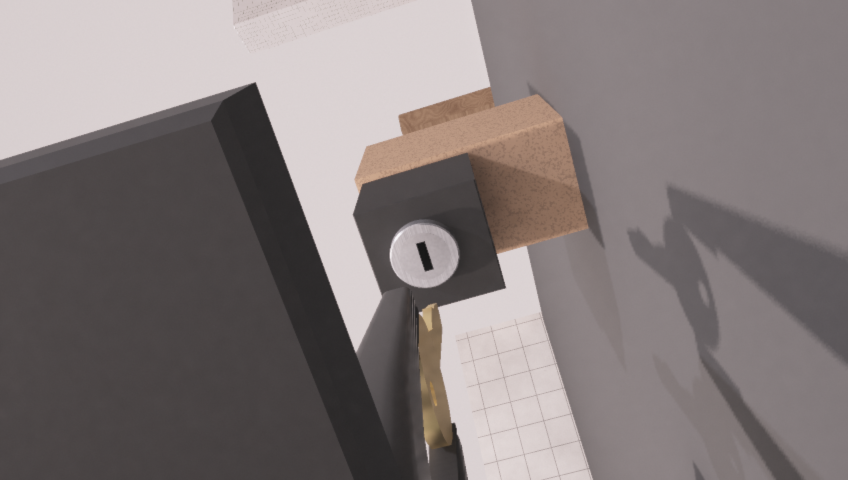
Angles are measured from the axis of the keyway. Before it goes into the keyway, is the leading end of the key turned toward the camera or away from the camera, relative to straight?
away
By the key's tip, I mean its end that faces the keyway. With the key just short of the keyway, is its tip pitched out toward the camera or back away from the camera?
Back away from the camera
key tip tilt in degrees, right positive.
2.4
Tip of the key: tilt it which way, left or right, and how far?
2.4° to the left
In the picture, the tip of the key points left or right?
right
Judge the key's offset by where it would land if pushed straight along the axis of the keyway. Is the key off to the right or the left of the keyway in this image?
The right
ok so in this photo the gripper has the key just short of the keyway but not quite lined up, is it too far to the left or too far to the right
too far to the right
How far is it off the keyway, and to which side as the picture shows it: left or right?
2.1 mm to the right
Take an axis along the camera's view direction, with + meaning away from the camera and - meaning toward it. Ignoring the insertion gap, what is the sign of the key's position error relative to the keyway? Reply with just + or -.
-
